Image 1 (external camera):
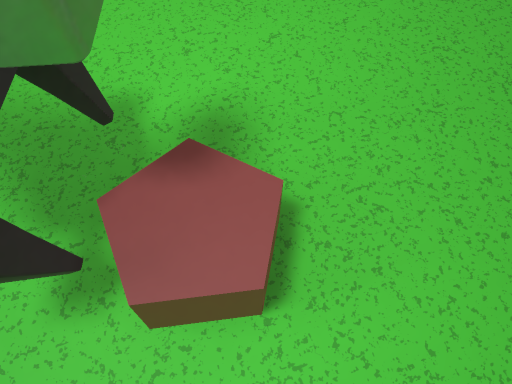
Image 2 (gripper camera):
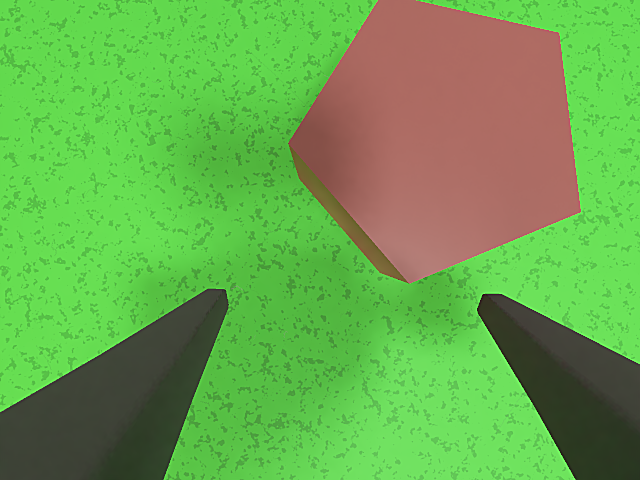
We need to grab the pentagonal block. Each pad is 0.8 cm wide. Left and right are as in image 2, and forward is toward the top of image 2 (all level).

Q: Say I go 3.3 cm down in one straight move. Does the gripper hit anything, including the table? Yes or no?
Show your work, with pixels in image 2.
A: Path of the gripper's tip: [353, 299] to [343, 285]
Height above the table: 2.7 cm to -0.6 cm
After 2.6 cm, a finger hits the table at [448, 296].
Answer: Yes
